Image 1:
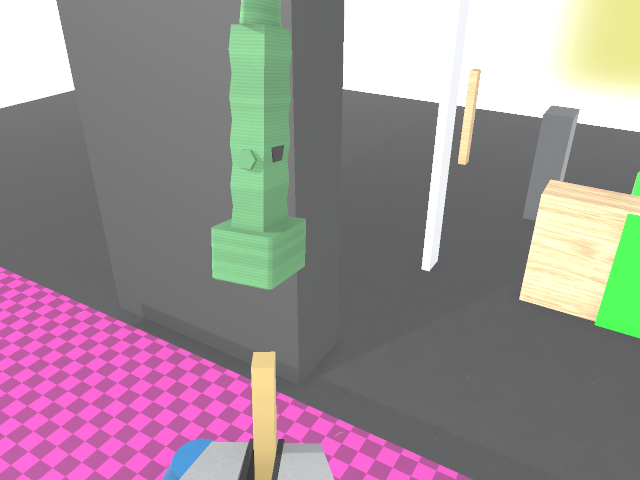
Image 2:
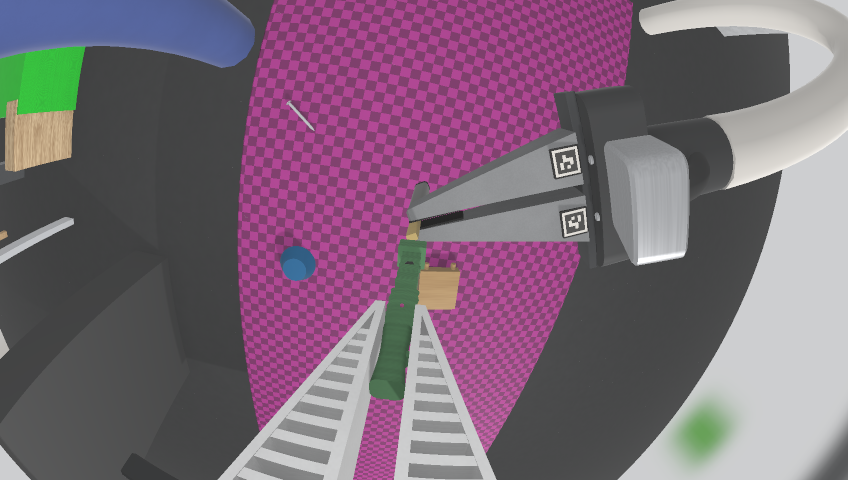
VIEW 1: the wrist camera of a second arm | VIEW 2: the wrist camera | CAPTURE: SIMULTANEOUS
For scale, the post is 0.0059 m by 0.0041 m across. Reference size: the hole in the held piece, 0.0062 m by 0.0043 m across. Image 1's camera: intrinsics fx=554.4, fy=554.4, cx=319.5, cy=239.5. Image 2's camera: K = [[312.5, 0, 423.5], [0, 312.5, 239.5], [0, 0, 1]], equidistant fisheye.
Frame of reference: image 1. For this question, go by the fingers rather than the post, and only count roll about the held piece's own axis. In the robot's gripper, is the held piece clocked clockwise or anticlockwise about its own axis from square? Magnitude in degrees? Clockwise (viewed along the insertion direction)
0 degrees
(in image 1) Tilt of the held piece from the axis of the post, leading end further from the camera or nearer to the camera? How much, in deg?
1 degree further
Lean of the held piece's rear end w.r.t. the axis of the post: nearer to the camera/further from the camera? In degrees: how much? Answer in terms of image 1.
1 degree nearer
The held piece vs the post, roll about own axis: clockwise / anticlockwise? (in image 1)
Clockwise
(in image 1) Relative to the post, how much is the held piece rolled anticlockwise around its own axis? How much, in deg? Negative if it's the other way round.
-26
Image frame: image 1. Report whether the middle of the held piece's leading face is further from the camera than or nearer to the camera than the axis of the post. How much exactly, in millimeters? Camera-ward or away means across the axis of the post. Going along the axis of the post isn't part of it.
1.9 mm nearer
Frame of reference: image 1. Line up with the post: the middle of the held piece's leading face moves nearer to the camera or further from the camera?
Further
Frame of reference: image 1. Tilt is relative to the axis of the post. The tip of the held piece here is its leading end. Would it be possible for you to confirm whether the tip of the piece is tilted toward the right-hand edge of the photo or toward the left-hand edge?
It is tilted toward the left-hand edge.
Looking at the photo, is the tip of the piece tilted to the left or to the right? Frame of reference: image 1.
To the left.
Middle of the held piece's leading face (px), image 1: (260, 272)
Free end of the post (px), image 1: (263, 359)
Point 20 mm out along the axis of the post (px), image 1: (260, 255)
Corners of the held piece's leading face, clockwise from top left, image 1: (210, 279), (250, 256), (306, 266), (271, 291)
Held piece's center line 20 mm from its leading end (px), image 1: (260, 154)
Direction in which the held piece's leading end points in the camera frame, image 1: [-0.04, 0.96, 0.29]
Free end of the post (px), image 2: (412, 237)
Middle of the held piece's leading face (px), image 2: (412, 250)
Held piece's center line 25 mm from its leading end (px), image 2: (408, 273)
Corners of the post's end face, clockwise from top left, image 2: (405, 236), (415, 232), (418, 239), (408, 242)
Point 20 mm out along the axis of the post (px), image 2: (408, 253)
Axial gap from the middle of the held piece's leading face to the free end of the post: 17.5 mm
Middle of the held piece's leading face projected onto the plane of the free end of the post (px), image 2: (415, 236)
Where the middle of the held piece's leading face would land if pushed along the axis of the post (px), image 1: (262, 364)
